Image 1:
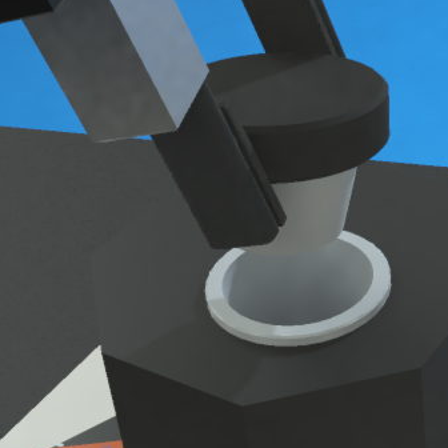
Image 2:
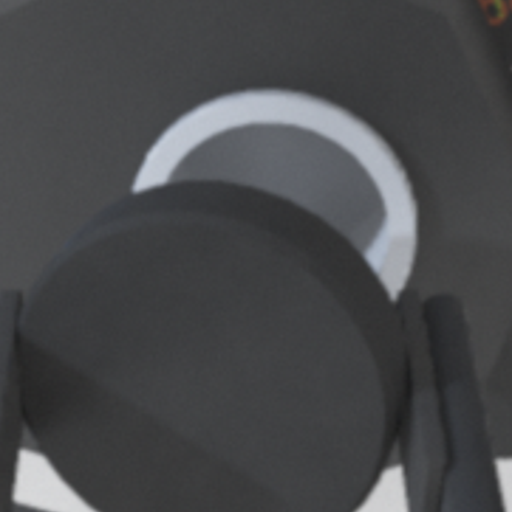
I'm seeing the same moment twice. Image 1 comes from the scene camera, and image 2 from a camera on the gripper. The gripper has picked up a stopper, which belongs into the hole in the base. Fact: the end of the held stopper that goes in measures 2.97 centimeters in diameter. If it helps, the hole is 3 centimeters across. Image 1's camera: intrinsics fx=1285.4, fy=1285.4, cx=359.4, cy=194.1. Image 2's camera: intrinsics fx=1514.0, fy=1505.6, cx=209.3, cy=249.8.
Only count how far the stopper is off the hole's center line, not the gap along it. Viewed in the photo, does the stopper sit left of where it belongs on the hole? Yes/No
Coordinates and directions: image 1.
Yes
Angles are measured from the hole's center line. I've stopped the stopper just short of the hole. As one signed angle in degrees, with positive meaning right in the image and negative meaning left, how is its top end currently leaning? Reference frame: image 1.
3°
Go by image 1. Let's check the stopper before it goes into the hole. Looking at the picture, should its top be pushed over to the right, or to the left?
Left
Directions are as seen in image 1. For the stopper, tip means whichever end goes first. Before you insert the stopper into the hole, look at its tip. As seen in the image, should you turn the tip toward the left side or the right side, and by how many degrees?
The right side, 3 degrees
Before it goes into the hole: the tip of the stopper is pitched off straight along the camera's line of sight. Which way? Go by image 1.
Toward the lens
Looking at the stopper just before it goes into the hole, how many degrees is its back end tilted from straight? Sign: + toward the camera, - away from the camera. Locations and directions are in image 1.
-8°
